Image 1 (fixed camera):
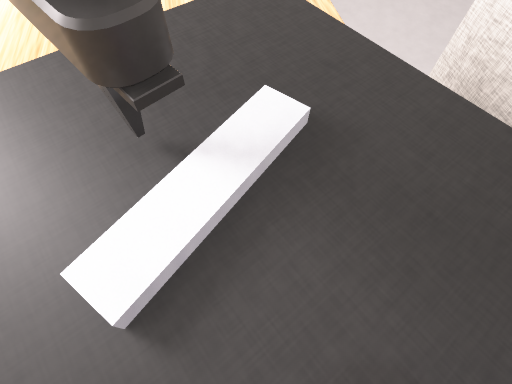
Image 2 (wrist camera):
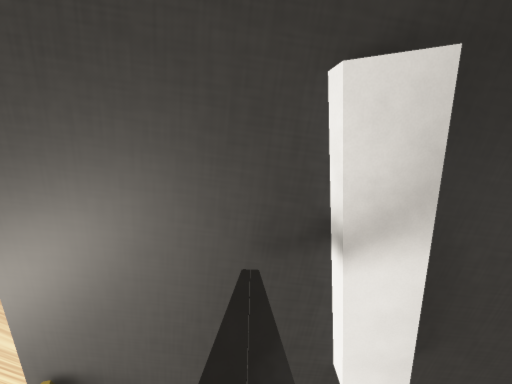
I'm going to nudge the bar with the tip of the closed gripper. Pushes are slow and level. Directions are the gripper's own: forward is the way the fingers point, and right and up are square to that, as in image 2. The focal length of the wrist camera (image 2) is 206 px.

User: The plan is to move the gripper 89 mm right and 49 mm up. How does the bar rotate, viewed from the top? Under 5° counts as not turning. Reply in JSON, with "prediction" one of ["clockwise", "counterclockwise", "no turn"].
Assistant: {"prediction": "clockwise"}

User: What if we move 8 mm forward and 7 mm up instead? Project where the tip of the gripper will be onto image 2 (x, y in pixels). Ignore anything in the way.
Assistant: [250, 252]

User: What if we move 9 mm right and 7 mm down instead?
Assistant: [266, 285]

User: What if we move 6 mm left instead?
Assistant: [237, 272]
